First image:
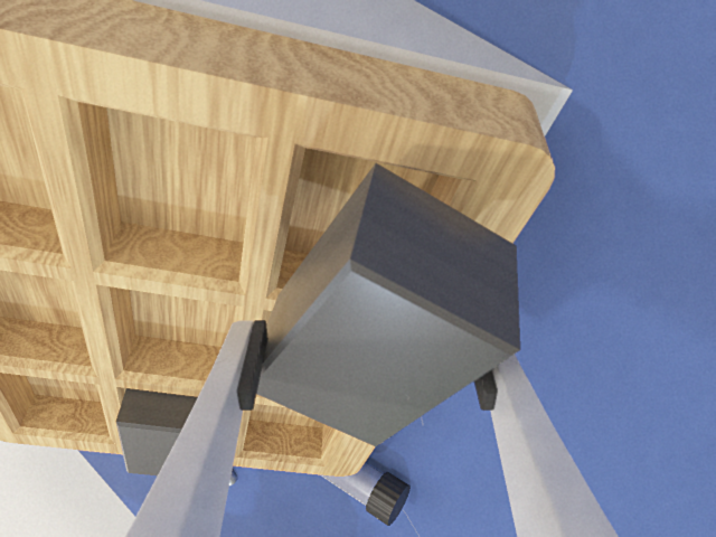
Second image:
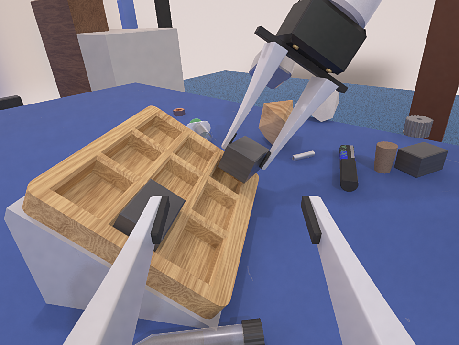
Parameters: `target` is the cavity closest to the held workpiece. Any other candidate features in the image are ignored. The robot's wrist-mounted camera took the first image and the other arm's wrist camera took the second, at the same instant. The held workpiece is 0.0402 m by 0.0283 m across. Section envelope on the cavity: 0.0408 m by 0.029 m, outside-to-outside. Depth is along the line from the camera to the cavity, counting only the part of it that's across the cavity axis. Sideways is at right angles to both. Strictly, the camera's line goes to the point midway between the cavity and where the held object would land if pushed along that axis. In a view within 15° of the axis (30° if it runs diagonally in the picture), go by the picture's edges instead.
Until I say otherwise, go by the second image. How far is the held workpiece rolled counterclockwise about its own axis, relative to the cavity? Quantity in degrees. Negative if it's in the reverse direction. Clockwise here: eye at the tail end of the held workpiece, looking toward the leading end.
-15

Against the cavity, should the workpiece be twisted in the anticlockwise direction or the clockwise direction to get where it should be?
anticlockwise

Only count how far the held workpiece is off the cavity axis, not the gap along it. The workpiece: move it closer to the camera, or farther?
Closer

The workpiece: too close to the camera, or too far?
Too far

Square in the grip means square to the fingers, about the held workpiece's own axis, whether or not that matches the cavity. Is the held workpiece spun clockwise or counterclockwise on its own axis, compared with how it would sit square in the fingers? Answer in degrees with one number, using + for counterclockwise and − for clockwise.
-29

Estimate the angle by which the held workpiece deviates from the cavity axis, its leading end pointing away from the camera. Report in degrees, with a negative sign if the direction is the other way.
-1

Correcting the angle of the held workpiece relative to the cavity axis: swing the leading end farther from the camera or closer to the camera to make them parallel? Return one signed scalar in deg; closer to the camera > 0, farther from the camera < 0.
-1

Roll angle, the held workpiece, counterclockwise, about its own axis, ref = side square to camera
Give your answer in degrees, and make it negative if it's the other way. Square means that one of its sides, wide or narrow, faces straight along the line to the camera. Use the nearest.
-13

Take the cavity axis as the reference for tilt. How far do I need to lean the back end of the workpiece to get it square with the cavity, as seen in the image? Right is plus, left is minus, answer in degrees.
10°
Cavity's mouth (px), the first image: (358, 247)
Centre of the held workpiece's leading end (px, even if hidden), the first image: (386, 269)
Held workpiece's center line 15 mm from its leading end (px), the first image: (374, 330)
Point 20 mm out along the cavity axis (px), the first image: (356, 329)
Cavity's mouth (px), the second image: (230, 174)
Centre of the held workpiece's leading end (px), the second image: (239, 168)
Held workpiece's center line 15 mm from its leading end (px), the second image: (245, 155)
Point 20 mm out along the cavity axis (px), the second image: (241, 158)
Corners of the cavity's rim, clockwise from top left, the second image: (222, 156), (246, 172), (239, 193), (211, 176)
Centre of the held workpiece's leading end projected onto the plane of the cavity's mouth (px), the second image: (235, 174)
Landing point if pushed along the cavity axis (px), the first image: (385, 238)

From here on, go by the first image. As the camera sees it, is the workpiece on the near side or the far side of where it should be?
the near side
